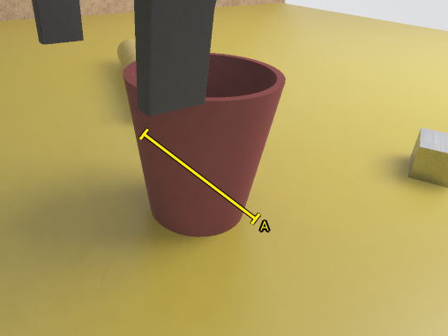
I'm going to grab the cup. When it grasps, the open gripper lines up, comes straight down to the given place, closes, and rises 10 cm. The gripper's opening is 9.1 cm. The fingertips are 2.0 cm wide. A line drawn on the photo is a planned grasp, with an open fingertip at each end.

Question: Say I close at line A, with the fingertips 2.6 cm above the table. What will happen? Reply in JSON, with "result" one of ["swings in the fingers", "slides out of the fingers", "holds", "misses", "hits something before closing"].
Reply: {"result": "holds"}
